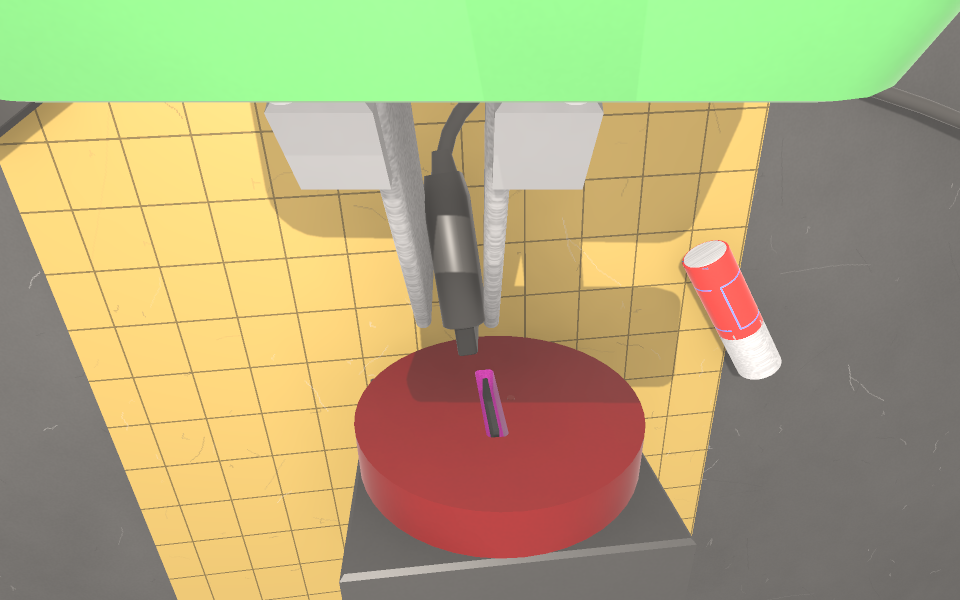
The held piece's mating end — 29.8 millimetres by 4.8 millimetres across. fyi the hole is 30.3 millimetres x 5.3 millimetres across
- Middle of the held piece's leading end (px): (469, 338)
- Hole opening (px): (490, 400)
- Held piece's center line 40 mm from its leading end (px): (447, 190)
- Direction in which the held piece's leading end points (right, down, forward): [0.14, 0.97, 0.21]
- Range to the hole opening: 13.9 cm
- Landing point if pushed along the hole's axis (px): (470, 377)
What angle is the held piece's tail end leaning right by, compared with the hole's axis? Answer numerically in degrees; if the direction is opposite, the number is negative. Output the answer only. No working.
-7
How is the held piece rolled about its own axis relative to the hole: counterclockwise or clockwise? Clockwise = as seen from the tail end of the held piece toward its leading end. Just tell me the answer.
Clockwise
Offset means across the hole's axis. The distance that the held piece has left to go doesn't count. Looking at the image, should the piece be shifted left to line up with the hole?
No
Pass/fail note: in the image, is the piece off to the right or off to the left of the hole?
Off to the left
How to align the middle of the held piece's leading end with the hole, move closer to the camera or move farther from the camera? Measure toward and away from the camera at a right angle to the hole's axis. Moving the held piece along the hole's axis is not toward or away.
Closer
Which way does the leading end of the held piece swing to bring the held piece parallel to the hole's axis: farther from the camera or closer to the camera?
Farther
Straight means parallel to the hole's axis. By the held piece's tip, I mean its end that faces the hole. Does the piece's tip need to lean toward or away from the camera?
It needs to lean away from the camera.
